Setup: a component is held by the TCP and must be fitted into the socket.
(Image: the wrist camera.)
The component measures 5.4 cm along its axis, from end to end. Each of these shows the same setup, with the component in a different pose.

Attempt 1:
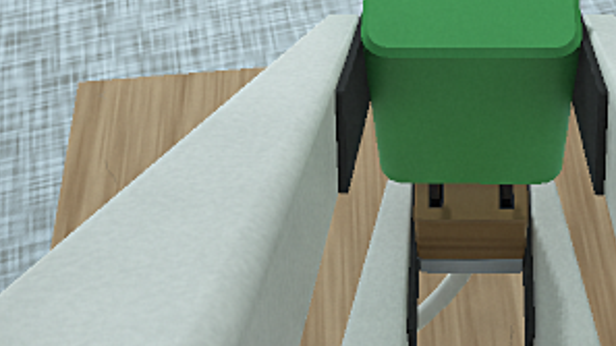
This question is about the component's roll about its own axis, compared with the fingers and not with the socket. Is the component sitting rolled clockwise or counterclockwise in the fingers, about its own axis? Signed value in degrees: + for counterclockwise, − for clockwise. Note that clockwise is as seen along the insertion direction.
0

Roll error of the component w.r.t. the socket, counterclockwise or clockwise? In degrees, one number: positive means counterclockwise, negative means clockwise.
0

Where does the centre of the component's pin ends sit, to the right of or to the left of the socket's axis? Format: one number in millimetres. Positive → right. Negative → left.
0.0

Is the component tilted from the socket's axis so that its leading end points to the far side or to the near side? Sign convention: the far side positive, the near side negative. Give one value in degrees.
0

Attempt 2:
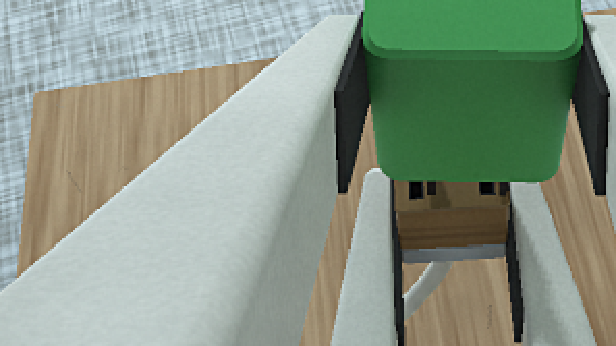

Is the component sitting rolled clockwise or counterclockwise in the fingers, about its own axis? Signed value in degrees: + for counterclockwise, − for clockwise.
0

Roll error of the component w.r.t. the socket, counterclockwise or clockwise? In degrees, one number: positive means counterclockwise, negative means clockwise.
-4

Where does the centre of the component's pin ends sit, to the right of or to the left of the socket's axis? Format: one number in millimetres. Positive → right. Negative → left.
+3.0

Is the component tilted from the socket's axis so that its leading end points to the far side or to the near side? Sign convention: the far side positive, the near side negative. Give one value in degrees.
0

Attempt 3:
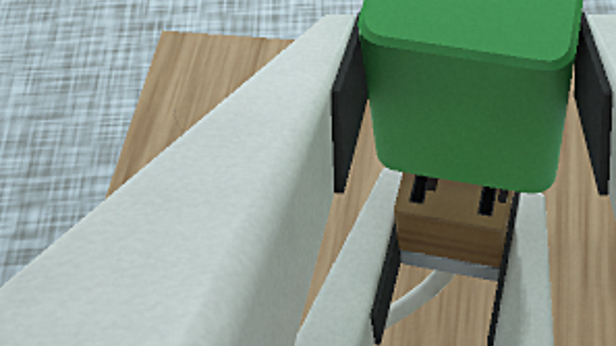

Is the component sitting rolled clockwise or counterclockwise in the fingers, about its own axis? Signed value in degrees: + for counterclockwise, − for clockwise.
-10

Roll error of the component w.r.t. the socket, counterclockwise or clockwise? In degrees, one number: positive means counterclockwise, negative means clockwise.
0

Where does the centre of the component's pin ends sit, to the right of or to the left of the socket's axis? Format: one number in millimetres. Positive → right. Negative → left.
+2.9

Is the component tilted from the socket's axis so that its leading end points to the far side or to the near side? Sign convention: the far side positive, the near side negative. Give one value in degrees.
+1

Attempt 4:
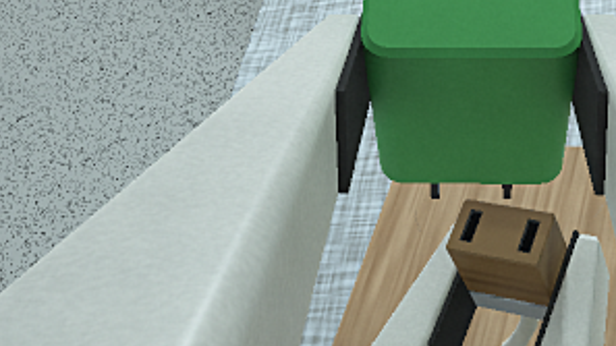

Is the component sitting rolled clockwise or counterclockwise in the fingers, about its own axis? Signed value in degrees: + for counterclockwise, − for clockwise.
0

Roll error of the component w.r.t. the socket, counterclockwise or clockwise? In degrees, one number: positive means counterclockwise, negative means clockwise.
+19

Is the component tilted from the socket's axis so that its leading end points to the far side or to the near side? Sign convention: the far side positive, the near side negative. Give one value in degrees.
+13

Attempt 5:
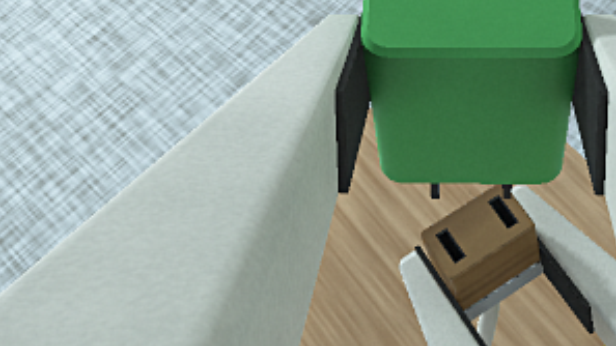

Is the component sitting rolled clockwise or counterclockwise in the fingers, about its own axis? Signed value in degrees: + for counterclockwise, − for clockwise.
0

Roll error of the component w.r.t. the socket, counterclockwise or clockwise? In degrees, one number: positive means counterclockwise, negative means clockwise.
-33

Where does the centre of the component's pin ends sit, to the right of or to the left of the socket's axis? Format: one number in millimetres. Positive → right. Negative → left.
+1.1

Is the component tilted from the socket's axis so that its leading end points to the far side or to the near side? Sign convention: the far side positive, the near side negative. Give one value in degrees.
+3

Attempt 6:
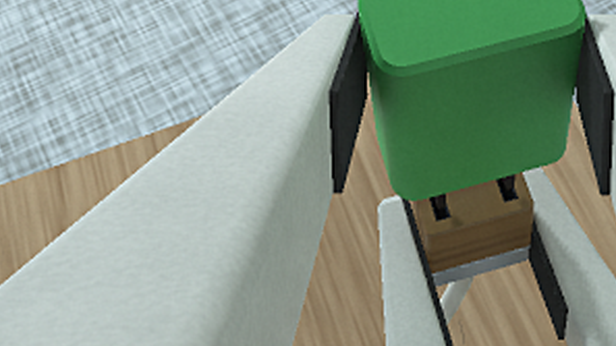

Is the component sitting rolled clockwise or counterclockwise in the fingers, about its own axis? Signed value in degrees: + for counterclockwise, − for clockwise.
+17

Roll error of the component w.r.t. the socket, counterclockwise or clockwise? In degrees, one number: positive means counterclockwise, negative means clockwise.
0

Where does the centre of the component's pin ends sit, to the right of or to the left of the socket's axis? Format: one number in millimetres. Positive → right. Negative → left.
-0.1

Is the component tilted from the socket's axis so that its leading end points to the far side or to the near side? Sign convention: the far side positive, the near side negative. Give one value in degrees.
0

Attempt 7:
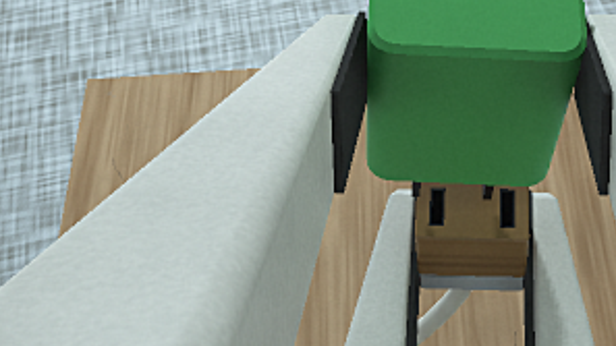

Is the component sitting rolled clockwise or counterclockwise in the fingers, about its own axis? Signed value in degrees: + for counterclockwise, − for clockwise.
0

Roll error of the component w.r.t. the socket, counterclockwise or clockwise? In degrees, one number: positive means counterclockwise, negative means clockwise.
+1

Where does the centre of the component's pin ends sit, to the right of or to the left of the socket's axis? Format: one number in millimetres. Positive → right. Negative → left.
-3.7

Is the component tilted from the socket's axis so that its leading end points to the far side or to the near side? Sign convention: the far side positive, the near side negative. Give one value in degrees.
0

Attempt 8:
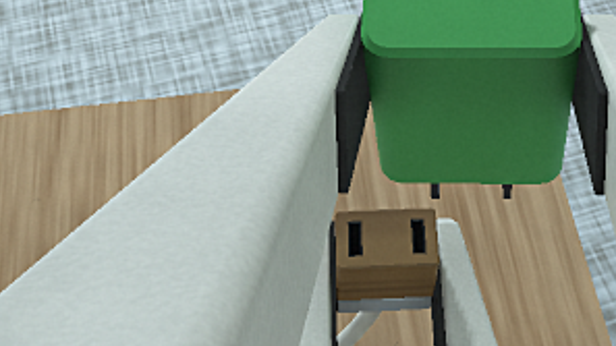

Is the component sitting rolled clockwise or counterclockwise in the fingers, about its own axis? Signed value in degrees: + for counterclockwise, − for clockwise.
0

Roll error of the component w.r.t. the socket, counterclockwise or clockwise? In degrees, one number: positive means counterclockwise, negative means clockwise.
-6

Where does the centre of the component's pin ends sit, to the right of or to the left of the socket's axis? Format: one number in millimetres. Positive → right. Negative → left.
+14.2

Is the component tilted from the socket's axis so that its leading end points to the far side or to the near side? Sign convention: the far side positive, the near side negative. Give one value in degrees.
+1
